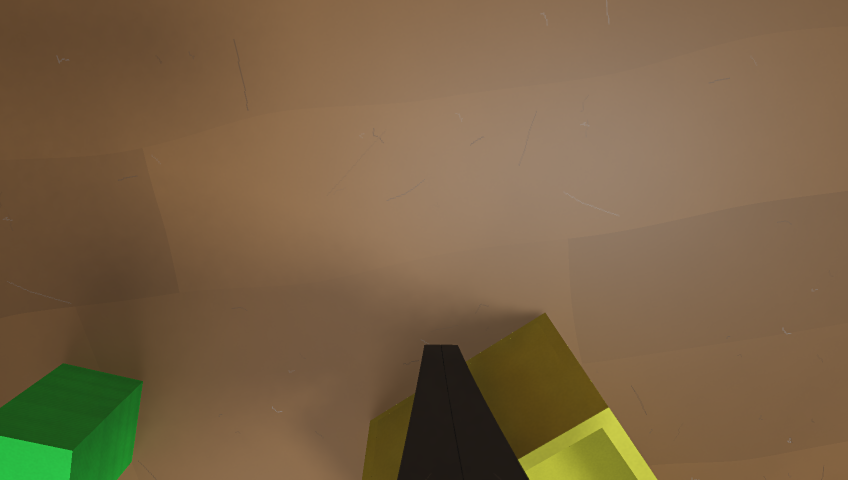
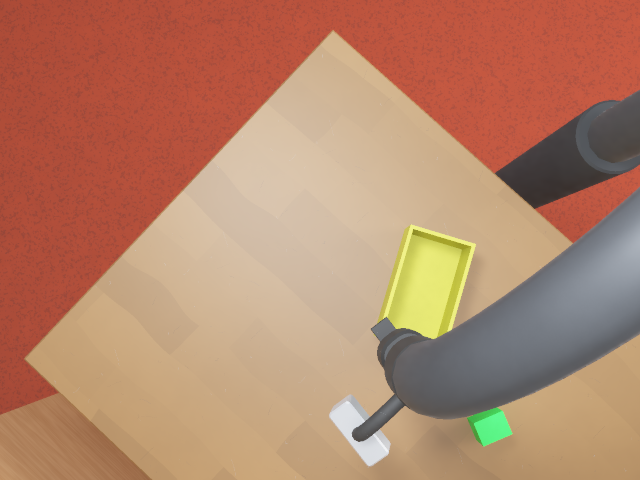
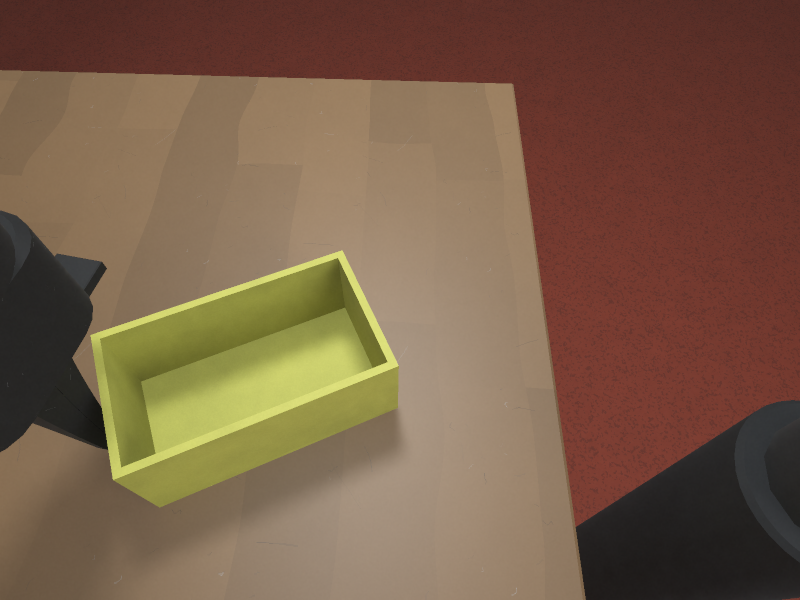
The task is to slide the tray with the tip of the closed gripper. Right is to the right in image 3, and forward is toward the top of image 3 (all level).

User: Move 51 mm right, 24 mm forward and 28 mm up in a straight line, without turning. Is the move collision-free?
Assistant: No
